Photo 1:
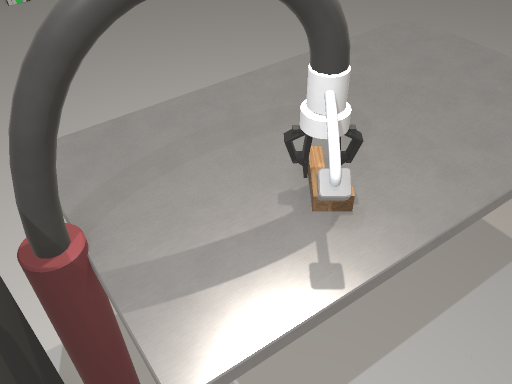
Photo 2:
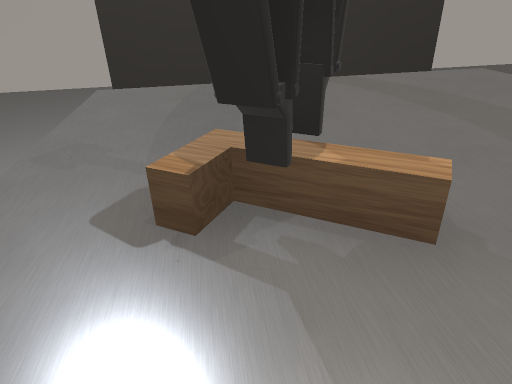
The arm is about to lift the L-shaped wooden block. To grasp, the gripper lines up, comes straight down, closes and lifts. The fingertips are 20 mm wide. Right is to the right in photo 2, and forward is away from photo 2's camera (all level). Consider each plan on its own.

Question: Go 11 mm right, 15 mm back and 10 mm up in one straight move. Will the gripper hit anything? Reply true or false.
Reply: false

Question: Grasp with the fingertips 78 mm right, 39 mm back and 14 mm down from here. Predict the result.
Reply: The fingers miss it, and close on air.
